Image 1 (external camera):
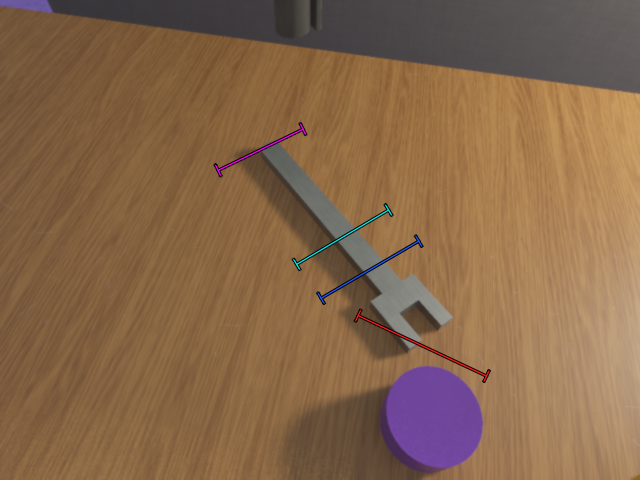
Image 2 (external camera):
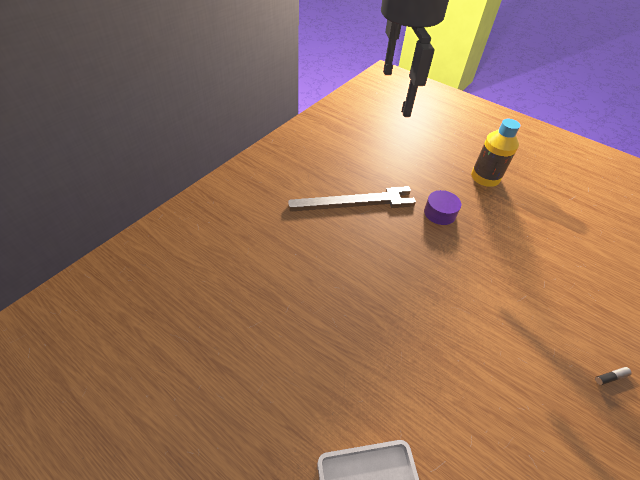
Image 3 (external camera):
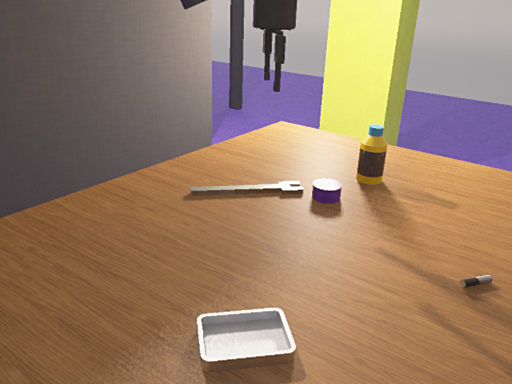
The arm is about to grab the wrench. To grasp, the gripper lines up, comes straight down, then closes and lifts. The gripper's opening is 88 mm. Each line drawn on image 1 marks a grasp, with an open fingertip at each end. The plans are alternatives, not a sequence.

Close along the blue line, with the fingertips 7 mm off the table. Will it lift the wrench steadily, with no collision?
Yes.

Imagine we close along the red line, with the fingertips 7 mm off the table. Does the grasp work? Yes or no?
No

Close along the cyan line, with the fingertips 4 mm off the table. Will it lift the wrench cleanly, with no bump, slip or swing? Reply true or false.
true
